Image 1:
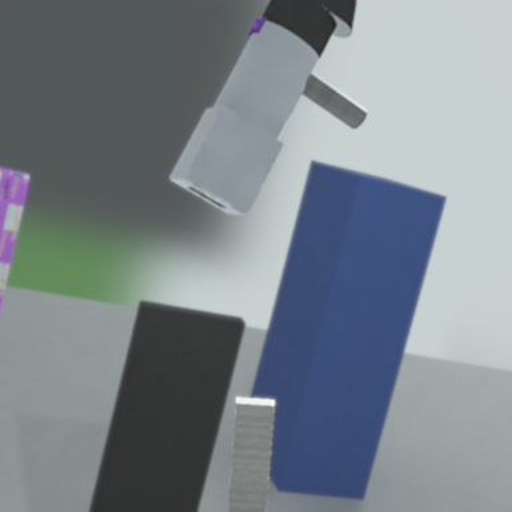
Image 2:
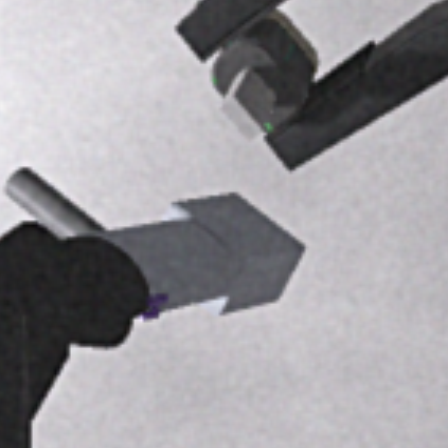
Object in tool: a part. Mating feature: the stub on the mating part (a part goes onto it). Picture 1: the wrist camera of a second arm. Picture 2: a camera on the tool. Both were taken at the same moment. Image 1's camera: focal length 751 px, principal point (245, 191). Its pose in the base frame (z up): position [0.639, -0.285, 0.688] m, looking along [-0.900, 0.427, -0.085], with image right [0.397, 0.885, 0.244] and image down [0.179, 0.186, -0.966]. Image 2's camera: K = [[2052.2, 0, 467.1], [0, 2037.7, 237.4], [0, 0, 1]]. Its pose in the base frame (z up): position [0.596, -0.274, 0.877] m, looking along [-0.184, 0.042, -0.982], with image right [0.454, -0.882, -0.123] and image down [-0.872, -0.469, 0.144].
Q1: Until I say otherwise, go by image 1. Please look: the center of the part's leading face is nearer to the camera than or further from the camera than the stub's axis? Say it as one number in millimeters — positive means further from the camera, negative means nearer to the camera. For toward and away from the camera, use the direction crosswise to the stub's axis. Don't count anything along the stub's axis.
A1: 1.6

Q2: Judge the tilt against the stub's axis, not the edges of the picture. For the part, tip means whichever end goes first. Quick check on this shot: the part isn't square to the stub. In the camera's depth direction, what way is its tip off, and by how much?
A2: Toward the camera, 17°

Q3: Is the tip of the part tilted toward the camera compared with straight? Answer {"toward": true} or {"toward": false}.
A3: {"toward": true}

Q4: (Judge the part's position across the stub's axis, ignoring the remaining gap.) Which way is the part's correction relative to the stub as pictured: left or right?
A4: Right

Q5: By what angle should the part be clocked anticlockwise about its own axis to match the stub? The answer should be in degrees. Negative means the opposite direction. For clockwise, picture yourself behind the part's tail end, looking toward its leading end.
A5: -21

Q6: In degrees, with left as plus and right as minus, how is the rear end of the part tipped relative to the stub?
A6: -23°

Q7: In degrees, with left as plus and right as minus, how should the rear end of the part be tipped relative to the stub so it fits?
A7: +23°

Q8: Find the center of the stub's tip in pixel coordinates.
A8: (255, 401)

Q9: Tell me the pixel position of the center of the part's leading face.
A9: (207, 197)

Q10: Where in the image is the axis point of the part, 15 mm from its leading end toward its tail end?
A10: (258, 100)

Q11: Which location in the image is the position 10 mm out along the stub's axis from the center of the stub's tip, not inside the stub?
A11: (261, 328)

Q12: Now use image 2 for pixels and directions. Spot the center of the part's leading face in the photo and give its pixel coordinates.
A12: (256, 246)

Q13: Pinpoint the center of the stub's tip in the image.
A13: (241, 119)

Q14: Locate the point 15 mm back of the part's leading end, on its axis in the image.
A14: (169, 264)

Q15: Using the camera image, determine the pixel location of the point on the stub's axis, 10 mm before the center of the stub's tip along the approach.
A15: (231, 138)

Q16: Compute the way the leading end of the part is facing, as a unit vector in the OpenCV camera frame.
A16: [0.45, -0.11, 0.89]

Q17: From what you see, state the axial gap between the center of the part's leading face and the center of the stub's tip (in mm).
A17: 26.7

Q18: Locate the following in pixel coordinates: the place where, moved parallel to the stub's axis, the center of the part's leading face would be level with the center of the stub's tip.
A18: (278, 184)

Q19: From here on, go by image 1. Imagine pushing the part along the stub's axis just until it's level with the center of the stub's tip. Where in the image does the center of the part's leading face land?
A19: (193, 392)

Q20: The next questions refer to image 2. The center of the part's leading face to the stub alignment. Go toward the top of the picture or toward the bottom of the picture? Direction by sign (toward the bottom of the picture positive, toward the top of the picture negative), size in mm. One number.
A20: -7.5

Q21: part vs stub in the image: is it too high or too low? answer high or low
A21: low
